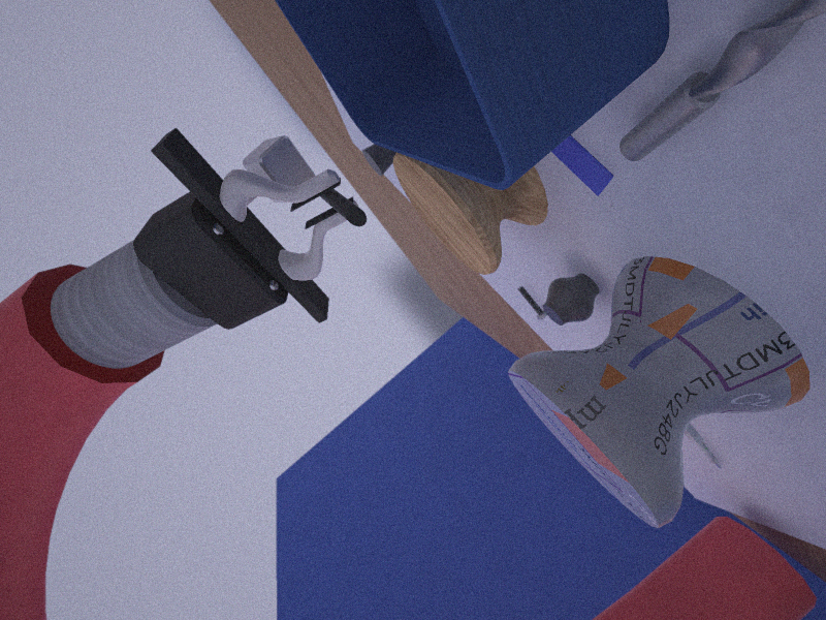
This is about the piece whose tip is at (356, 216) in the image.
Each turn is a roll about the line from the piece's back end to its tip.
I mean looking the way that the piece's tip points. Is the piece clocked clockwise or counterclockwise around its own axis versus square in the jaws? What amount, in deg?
16° clockwise
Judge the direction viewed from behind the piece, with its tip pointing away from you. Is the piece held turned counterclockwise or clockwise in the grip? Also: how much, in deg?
16° clockwise
